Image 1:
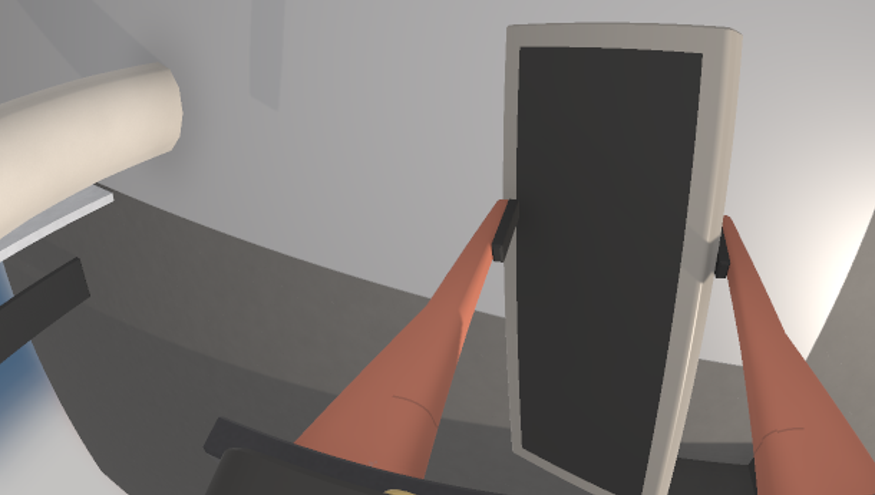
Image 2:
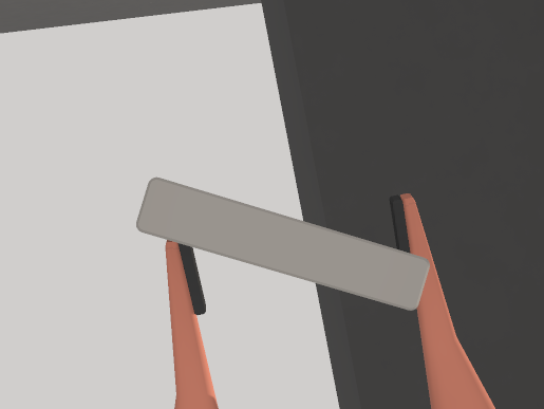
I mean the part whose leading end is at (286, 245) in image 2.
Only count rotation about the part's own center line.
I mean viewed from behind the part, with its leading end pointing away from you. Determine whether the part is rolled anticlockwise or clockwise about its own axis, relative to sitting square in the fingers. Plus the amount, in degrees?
Anticlockwise, 28°

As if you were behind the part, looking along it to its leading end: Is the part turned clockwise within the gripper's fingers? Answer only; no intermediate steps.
No

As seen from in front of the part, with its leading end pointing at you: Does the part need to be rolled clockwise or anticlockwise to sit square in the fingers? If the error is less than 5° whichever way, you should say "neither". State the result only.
Anticlockwise

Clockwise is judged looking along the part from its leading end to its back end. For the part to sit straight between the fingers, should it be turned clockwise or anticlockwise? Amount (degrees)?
Anticlockwise, 28°
